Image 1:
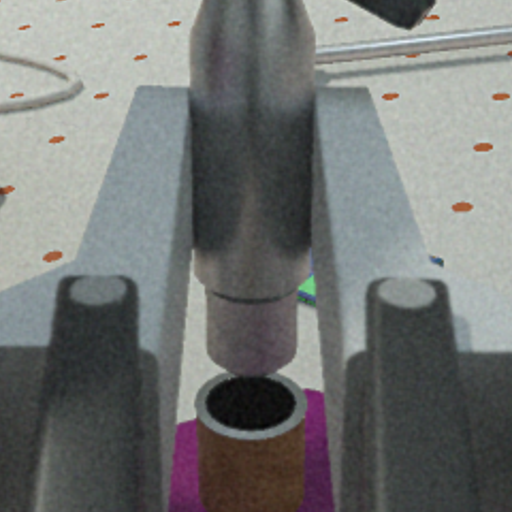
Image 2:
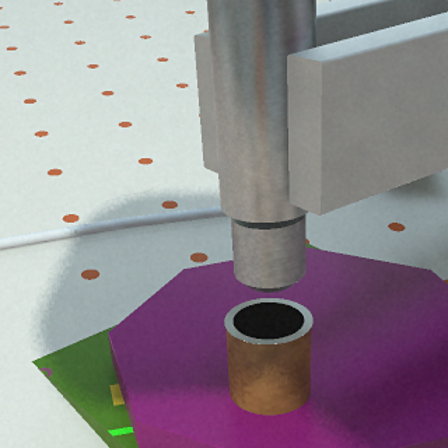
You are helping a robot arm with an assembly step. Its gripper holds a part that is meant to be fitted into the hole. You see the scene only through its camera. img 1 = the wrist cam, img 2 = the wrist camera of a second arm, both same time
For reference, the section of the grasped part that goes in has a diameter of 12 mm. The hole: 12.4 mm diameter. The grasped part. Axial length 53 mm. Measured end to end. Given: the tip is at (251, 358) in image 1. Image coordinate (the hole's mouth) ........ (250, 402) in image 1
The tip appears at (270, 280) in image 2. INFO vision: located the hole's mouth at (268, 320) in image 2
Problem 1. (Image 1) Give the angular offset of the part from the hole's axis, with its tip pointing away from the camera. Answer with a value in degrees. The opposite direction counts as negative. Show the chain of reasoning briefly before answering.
If it were straight, the part would be seen about 55° from end-on
It's seen about 55° from end-on
Its rear end leans 55 - 55 = 0°
=> 0
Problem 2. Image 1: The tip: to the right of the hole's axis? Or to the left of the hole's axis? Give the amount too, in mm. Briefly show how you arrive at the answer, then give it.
Tip at (251, 358), hole at (250, 402)
Gap along the axis ≈ 7.6 mm
Pushed straight in, it lands at (251, 405)
Its miss has a component of 1.3 px to the right
Scale that way ≈ 7.38 px/mm
Offset = 1.3 / 7.38 = 0.2 mm
=> 0.2 mm right
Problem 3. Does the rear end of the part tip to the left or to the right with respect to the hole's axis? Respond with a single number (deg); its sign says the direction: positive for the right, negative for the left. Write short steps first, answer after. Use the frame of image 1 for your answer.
Tip at (251, 358)
30 mm back along its center line: (251, 154)
If it were straight, that would be at (250, 155)
The difference has a component of 1.8 px to the right
At about 8.1 px/mm, that's 1.8 / 8.1 = 0.2 mm
Its rear end leans asin(0.2 / 30) = 0° that way
=> 0
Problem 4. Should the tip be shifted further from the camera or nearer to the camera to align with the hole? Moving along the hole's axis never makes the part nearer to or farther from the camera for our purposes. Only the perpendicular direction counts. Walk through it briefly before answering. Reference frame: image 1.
Image 1: tip at (251, 358), hole at (250, 402)
Image 2: tip at (270, 280), hole at (268, 320)
Let g be the gap along the axis, d the offset away from image 1's camera, and s the offset to the right in image 1
s ≈ 0.2 mm
In image 1 it looks 5.6 mm out along the axis: 0.8 g + 0.6 d = 5.6
In image 2 it looks 6.8 mm out along the axis: 0.85 g - 0.33 d + 0.4 s = 6.8
Solving: g = 7.6 mm, d = -0.8 mm
=> Further
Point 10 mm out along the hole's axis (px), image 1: (250, 340)
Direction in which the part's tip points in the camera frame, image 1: [0.01, 0.93, 0.37]
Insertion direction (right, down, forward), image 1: [0.02, 0.92, 0.38]
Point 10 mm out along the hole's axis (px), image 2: (267, 269)
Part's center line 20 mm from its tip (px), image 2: (266, 166)
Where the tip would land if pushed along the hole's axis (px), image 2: (271, 318)
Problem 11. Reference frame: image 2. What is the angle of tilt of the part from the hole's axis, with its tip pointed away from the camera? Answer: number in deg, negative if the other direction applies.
0
